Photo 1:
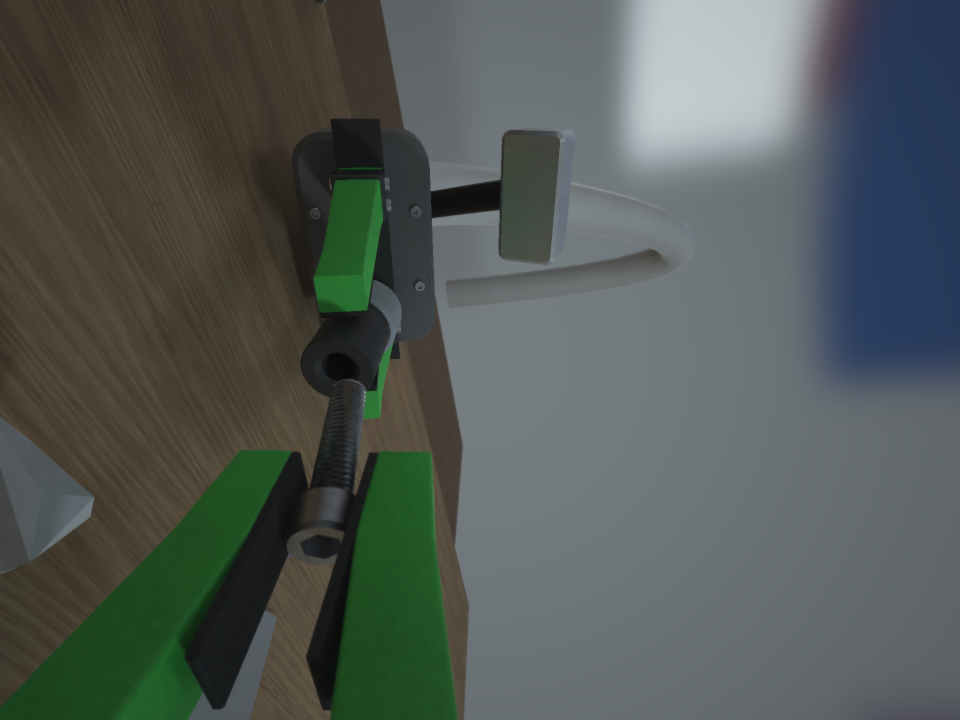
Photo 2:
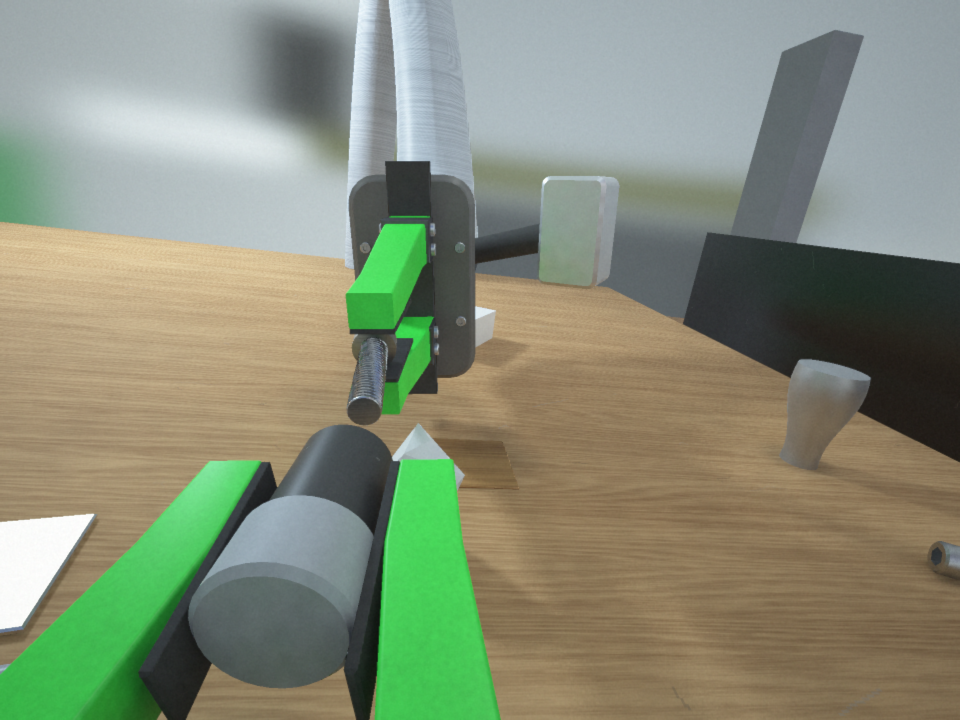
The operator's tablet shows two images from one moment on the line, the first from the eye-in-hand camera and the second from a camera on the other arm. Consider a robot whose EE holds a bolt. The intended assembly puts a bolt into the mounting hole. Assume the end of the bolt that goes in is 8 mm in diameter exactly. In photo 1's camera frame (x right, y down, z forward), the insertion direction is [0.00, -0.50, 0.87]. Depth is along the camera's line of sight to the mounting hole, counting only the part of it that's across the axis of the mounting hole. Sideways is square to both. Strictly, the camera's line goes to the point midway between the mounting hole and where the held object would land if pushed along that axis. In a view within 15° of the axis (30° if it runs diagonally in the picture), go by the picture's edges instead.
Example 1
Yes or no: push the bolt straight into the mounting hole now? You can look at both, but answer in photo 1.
No. Swing the bolt's back end 9° to the left and 3° nearer to the camera, pivoting on its tip. Shift the bolt 4.7 mm to the left and 4.0 mm further from the camera. Then guide it straight in.

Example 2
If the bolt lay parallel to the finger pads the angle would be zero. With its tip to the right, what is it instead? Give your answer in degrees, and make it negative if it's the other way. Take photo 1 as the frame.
-6
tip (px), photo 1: [349, 391]
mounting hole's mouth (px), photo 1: [337, 370]
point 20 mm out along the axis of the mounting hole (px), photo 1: [312, 417]
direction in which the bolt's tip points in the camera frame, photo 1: [-0.11, -0.59, 0.80]
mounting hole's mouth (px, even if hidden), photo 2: [348, 463]
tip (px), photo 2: [364, 411]
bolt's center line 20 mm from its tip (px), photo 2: [370, 369]
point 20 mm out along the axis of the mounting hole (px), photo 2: [368, 418]
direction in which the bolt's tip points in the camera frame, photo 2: [0.13, 0.45, -0.88]
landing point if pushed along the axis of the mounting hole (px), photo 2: [351, 438]
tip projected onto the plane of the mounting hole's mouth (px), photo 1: [360, 366]

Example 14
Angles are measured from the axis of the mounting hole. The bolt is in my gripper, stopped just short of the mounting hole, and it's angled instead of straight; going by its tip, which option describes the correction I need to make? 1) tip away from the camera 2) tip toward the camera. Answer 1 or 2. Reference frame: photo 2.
2
